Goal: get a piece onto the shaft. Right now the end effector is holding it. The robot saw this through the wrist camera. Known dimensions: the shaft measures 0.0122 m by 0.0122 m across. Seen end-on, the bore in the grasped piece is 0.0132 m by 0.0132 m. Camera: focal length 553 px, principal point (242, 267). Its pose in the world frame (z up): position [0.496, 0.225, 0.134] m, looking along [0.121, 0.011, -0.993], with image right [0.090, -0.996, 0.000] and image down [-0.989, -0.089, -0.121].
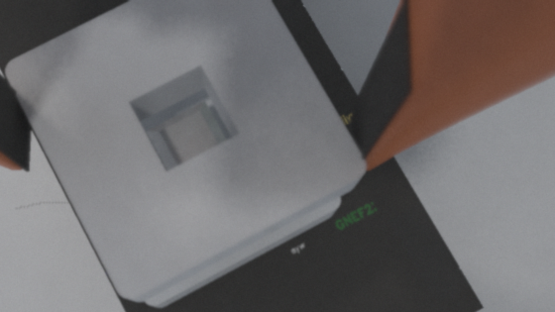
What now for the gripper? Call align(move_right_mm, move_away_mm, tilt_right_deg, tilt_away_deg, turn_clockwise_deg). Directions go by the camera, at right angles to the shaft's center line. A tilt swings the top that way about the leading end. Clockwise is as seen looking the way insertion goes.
align(0.0, 0.1, 0, 0, 0)
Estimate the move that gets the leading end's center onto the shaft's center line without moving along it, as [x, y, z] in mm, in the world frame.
[0.1, 0.0, 0.0]
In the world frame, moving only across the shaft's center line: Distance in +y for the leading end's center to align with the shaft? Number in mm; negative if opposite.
0.0
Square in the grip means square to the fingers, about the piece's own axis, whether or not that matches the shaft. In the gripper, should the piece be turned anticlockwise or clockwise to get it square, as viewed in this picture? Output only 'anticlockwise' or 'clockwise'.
clockwise
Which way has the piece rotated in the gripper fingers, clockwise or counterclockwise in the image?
Counterclockwise
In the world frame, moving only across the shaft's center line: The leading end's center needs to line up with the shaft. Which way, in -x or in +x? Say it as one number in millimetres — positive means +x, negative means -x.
0.1
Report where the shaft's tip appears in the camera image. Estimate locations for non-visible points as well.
(190, 140)
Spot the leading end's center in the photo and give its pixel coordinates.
(188, 136)
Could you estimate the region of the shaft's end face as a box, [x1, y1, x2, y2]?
[159, 110, 220, 170]
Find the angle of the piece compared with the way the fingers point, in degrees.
0°
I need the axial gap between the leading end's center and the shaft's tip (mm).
2.2 mm
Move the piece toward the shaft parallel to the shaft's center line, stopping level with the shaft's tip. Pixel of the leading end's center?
(190, 141)
